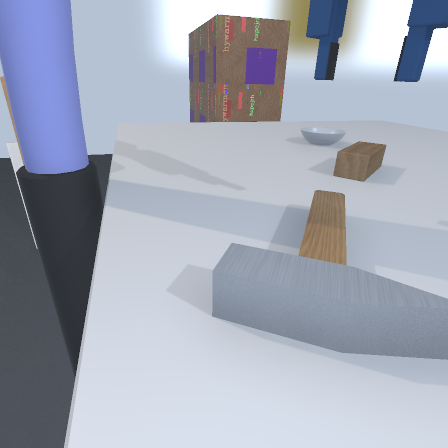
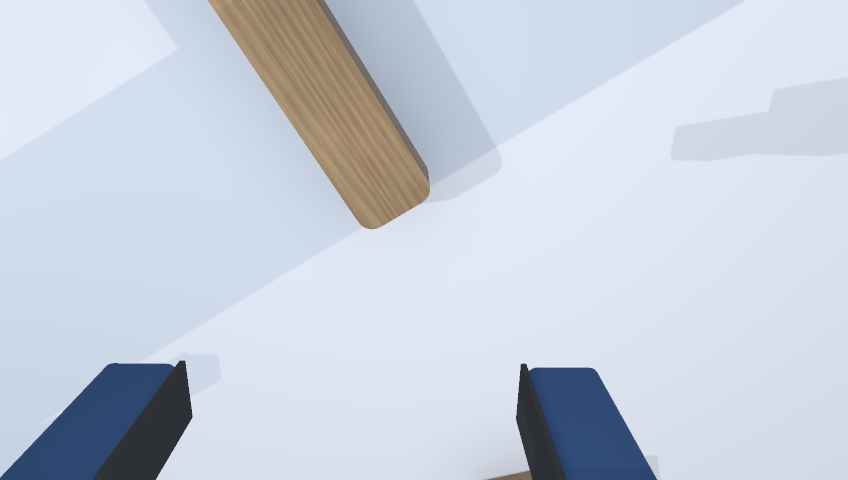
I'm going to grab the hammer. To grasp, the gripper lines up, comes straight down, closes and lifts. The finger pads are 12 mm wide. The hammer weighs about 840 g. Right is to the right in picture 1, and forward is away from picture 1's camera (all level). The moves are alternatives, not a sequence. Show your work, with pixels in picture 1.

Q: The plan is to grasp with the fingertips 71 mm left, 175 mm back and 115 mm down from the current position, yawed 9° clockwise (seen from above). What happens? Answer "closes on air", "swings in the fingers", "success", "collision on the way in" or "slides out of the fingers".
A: Open fingertips: (273, 301) and (364, 390)
Their height above the table: 10 mm
Way in: a finger hits the hammer at (267, 271).
Answer: collision on the way in

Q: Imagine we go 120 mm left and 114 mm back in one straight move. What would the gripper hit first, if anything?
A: Path of the gripper's tip: (360, 80) to (216, 74)
Height above the table: 125 mm to 125 mm
Nothing is in the way.
Answer: Nothing
